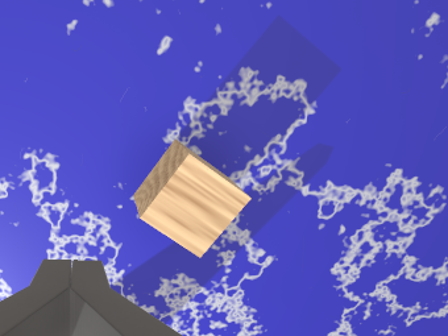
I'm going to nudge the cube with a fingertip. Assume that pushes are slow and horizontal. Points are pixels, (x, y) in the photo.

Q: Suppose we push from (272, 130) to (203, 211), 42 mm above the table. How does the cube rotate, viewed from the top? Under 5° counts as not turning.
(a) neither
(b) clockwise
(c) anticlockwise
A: b
